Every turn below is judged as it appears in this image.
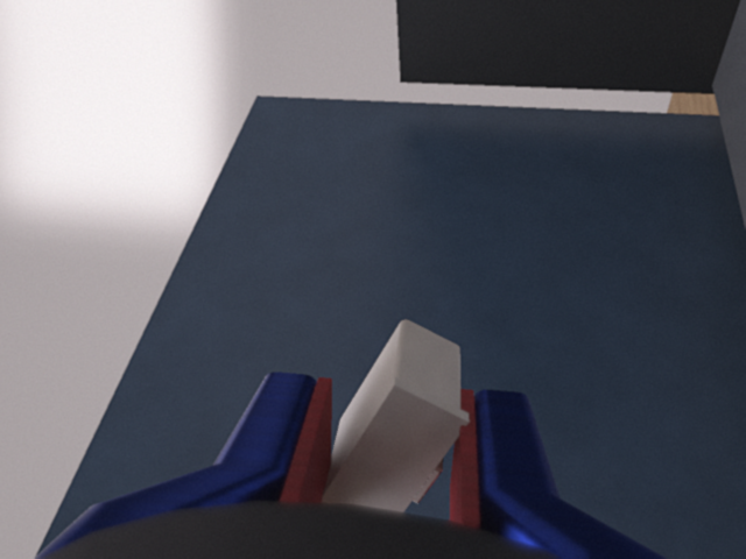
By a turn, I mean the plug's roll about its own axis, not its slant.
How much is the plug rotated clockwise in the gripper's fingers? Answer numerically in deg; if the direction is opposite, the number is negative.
25
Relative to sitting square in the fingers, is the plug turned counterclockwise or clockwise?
clockwise
